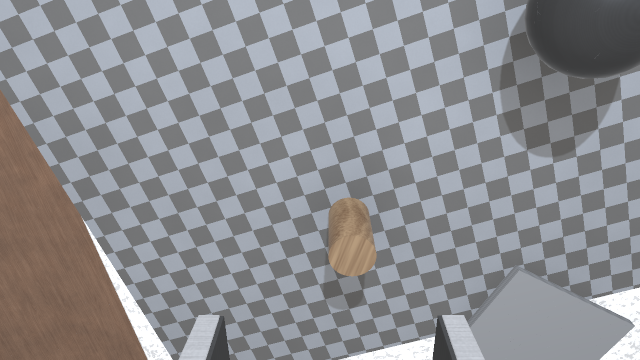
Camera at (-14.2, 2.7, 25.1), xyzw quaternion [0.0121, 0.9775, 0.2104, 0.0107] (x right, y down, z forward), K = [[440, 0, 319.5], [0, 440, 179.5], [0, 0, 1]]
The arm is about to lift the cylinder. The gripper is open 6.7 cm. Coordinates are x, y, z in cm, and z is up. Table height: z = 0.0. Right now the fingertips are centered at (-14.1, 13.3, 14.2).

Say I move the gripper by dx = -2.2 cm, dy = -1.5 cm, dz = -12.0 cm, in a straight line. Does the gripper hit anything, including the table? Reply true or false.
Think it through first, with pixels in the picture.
Path of the gripper's tip: (330, 340) to (368, 159)
Height above the table: 14.2 cm to 2.3 cm
Nothing is in the way.
Answer: false

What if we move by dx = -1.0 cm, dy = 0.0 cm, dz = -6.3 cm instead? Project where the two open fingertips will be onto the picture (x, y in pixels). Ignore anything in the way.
(277, 237) and (425, 236)
